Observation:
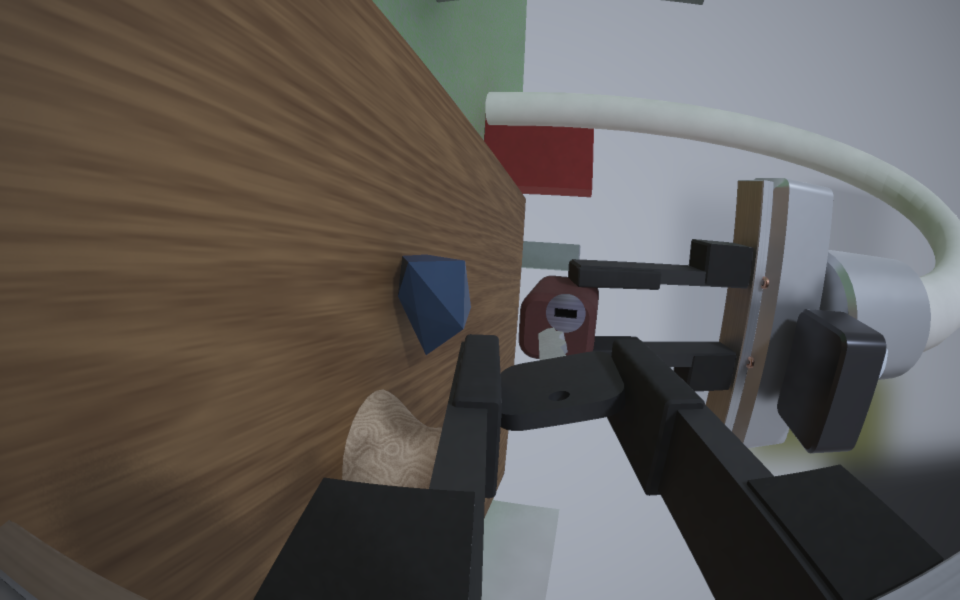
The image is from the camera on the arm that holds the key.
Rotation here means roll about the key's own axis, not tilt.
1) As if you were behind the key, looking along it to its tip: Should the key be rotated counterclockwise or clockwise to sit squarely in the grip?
clockwise
